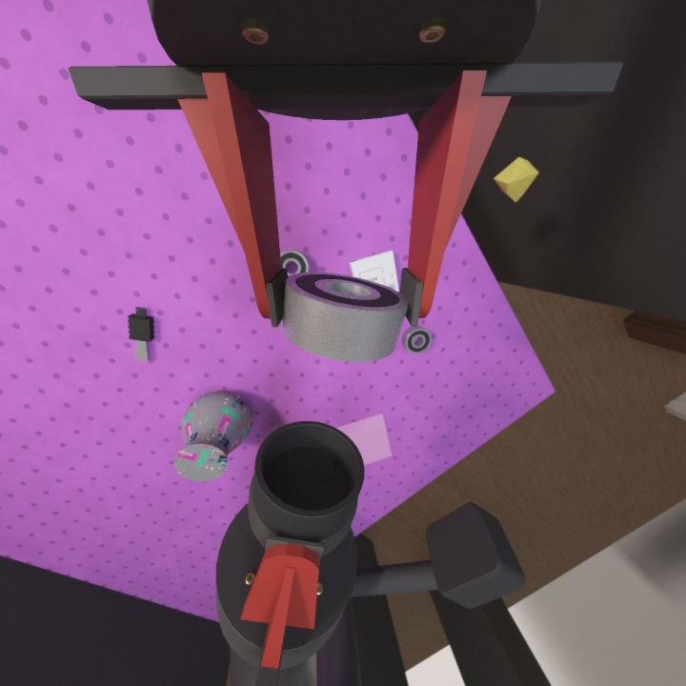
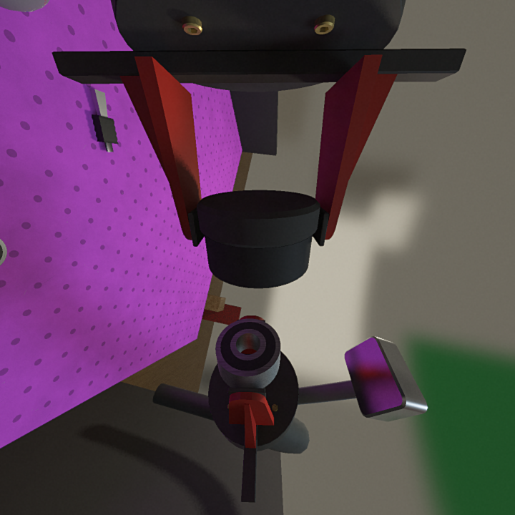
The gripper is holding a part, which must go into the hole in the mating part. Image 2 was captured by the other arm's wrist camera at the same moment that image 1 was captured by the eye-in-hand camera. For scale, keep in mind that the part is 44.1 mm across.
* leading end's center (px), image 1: x=340, y=331
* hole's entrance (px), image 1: x=312, y=460
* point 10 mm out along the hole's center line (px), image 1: x=315, y=445
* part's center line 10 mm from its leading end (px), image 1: x=344, y=307
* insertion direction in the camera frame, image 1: [-0.21, 0.88, 0.43]
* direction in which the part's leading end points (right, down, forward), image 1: [-0.17, 0.88, 0.44]
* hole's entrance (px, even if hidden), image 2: x=258, y=259
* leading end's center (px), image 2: x=248, y=343
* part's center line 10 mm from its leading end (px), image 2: x=248, y=352
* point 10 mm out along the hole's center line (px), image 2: x=258, y=275
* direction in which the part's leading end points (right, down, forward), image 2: [-0.01, -0.87, -0.49]
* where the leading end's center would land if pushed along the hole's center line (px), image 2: x=245, y=259
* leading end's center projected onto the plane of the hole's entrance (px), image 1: x=313, y=448
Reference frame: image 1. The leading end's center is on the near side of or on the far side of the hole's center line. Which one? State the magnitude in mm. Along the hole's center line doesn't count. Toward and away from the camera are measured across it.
7 mm to the far side
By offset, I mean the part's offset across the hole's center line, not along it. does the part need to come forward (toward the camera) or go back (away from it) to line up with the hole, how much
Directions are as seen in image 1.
forward, 7 mm
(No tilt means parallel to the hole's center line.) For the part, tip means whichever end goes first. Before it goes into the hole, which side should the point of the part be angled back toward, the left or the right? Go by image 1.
It should be angled back toward the left.
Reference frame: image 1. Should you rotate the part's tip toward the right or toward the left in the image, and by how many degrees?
Toward the left, 2°
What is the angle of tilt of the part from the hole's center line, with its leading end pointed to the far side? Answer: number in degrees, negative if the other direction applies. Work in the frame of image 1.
0
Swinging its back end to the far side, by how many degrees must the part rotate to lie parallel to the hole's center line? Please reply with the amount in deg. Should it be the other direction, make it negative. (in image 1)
0
